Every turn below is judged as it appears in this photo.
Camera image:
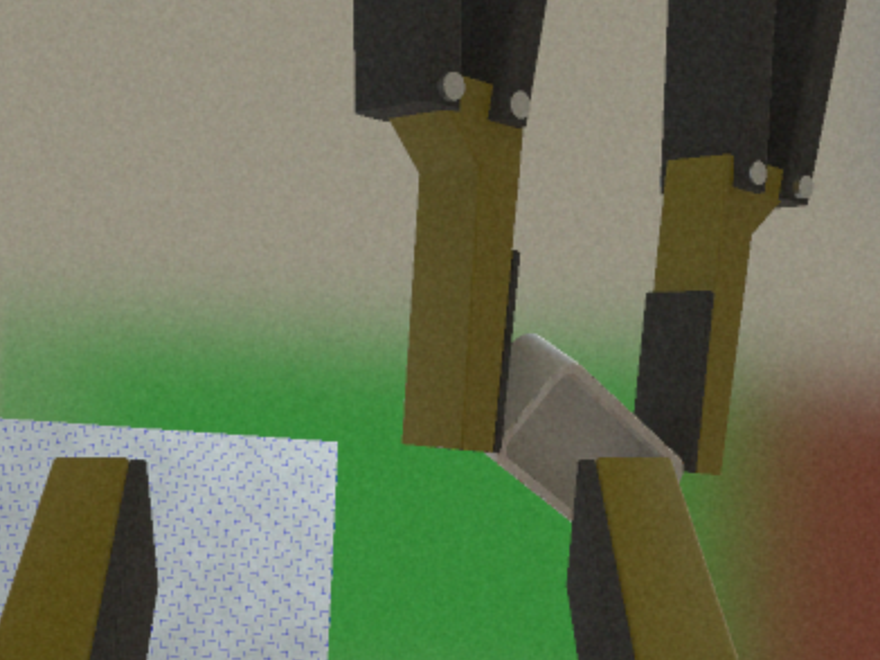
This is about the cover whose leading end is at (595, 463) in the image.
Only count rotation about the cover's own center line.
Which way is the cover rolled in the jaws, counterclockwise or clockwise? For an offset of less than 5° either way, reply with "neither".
Clockwise

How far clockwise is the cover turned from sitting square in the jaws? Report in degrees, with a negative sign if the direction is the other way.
23
